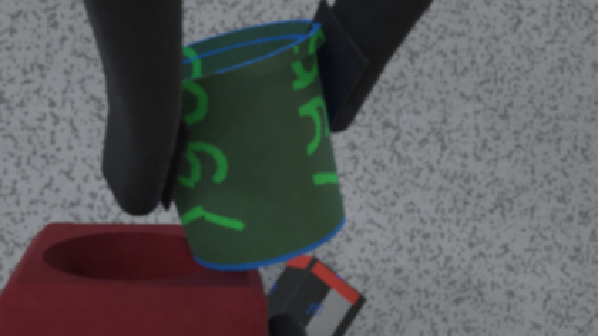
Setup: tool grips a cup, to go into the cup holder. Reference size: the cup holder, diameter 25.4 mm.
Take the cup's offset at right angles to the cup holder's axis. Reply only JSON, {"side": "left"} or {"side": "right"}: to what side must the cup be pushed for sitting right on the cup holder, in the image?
{"side": "left"}
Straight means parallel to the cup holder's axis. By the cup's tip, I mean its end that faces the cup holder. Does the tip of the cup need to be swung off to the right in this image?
No.
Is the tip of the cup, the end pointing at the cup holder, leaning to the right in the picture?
Yes
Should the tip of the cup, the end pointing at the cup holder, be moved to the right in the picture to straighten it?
No
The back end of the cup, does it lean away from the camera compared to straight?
No
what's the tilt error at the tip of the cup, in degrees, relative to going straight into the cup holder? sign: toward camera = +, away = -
-6°
